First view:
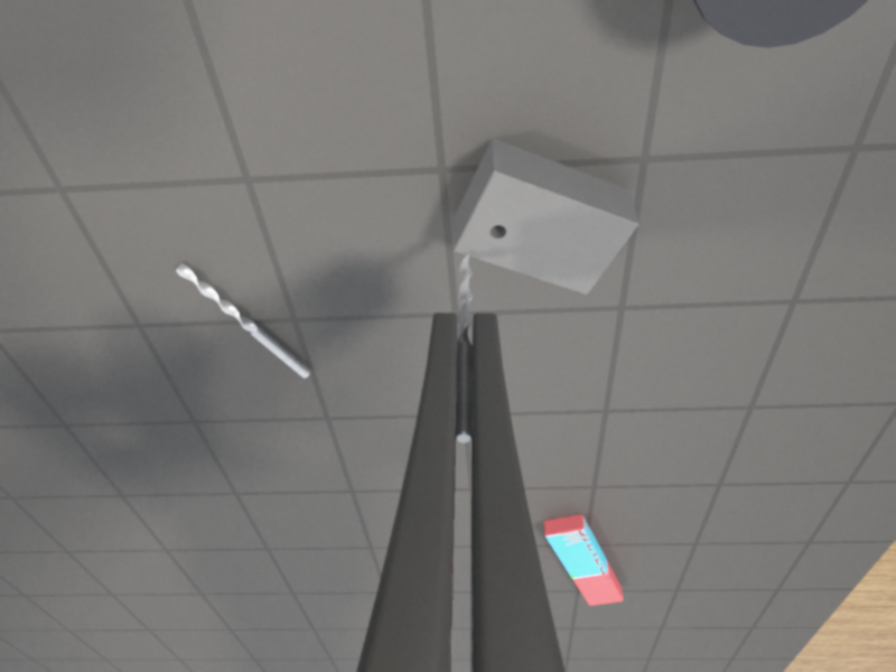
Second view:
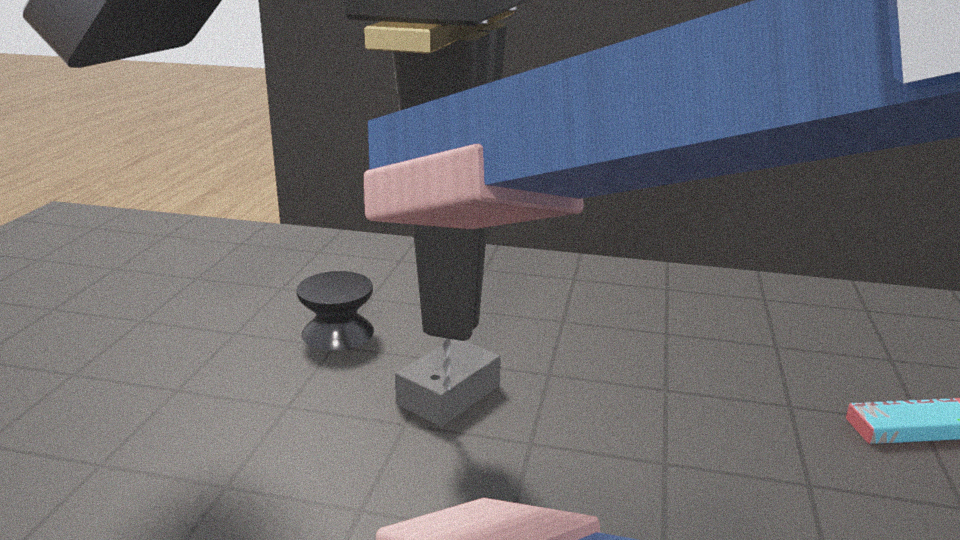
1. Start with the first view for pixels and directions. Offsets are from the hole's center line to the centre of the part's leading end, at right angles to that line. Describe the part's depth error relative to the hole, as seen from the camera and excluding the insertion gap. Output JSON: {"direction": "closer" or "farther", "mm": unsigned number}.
{"direction": "farther", "mm": 7.0}

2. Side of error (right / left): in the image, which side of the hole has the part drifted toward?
Left
